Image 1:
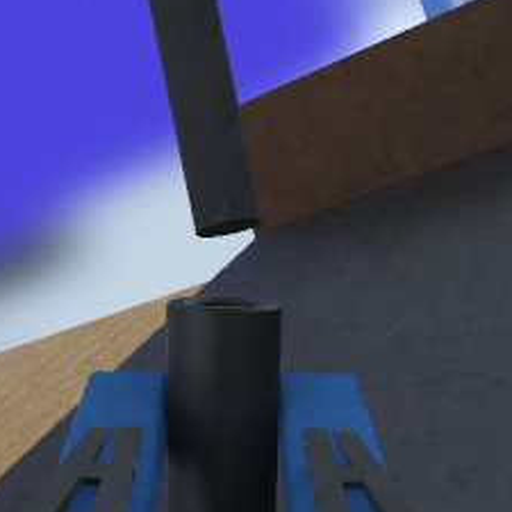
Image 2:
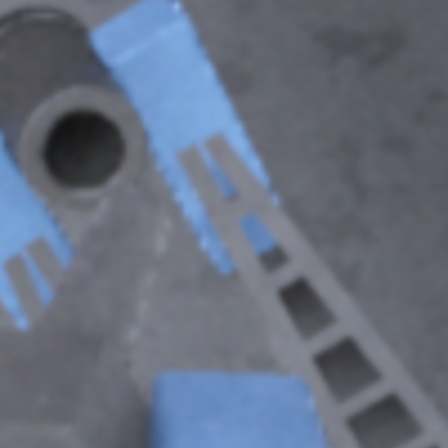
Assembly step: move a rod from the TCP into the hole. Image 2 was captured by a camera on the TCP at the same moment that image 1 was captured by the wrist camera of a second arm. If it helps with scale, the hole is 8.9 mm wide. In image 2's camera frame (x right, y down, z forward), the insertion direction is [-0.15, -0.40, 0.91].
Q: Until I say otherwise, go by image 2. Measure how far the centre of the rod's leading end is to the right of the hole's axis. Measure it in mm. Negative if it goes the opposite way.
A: 3
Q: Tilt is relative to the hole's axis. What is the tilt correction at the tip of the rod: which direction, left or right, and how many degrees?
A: Left, 17°
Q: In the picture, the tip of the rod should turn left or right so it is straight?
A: left
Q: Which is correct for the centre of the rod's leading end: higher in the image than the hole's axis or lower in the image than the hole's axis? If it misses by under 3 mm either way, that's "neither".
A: lower
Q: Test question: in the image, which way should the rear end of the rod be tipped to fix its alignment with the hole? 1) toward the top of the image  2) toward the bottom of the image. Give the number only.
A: 2
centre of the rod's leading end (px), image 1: (229, 228)
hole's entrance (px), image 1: (224, 301)
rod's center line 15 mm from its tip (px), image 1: (202, 97)
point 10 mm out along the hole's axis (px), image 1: (225, 216)
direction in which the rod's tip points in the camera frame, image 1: [0.20, 0.98, -0.03]
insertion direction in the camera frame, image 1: [-0.01, 0.98, 0.20]
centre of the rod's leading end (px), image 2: (132, 221)
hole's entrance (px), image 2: (85, 152)
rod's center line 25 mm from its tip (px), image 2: (104, 288)
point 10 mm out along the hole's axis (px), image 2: (103, 180)
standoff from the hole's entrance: 9 mm
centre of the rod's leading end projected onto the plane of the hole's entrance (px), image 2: (115, 195)
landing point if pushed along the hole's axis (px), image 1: (228, 307)
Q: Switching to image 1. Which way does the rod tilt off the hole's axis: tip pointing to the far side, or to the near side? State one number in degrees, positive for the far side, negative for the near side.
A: -13
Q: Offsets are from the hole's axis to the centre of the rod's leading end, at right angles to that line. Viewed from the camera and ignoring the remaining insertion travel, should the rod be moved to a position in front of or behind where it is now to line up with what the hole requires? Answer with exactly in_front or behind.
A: behind
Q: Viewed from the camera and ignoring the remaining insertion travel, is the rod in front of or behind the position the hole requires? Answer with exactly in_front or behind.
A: in_front
